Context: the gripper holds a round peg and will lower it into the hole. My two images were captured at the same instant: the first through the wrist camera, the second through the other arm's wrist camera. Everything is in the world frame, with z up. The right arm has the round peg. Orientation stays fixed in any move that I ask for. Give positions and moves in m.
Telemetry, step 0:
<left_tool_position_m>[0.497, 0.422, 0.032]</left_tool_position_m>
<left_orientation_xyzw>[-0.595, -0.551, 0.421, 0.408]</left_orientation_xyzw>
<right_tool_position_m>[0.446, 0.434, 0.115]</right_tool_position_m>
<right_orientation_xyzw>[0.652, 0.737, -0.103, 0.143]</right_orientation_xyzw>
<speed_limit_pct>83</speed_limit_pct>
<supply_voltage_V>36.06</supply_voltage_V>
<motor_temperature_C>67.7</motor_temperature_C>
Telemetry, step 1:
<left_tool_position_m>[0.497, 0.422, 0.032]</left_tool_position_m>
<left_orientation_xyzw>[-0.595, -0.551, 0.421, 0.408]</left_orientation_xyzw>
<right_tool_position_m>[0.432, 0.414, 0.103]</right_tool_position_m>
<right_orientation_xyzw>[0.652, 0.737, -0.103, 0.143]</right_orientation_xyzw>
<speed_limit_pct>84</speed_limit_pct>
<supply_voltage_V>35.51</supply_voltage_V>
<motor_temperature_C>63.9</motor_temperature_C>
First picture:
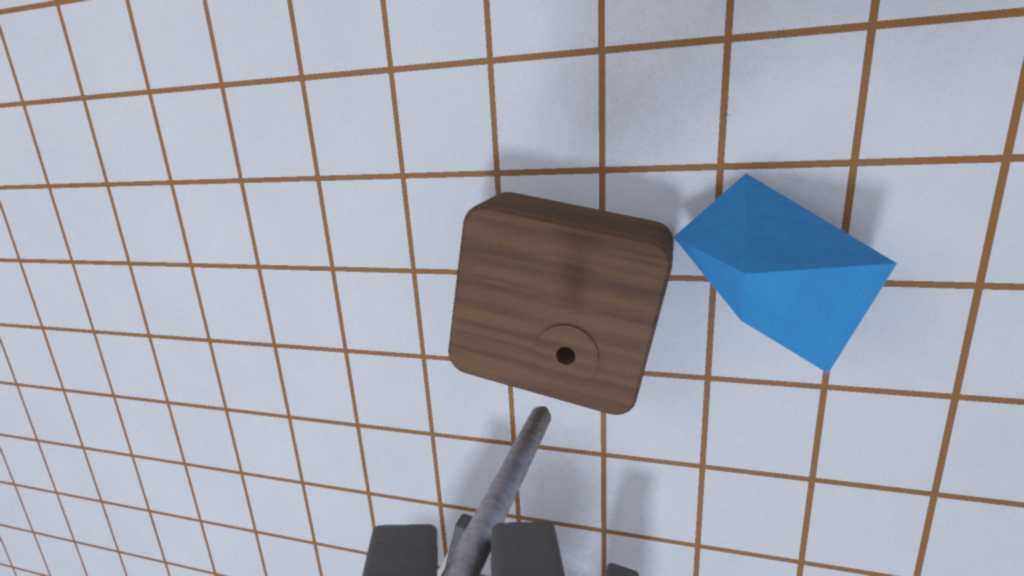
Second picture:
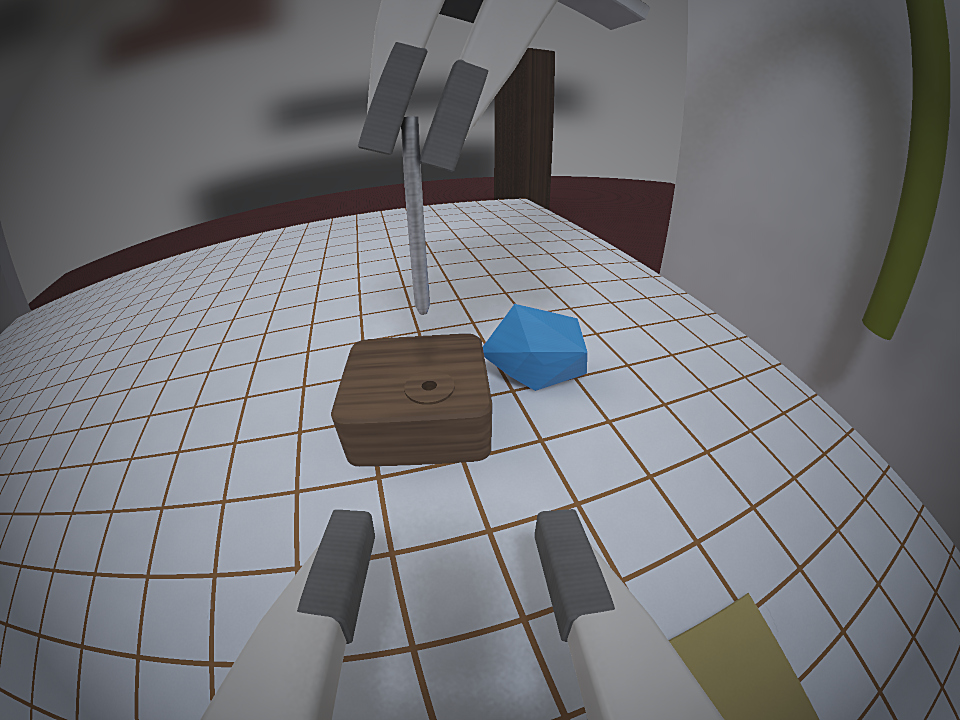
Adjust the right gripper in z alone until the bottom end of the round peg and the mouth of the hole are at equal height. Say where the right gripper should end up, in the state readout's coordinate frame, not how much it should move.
[0.432, 0.414, 0.073]

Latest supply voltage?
35.51 V

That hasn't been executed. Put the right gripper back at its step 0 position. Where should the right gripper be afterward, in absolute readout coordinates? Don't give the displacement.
[0.446, 0.434, 0.115]
